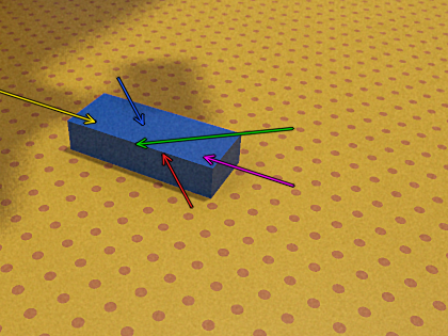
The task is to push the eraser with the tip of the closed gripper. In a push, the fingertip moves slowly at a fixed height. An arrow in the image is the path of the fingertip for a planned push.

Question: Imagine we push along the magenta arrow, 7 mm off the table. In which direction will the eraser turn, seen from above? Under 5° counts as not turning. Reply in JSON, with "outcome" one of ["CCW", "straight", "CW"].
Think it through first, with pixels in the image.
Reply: The push goes from (293, 185) to (204, 157).
In the image, it goes mostly left.
The center of mass is at (153, 141).
The push's line passes through the center of mass.
Pushing left, through the center of mass, slides it with almost no turn.
Answer: {"outcome": "straight"}
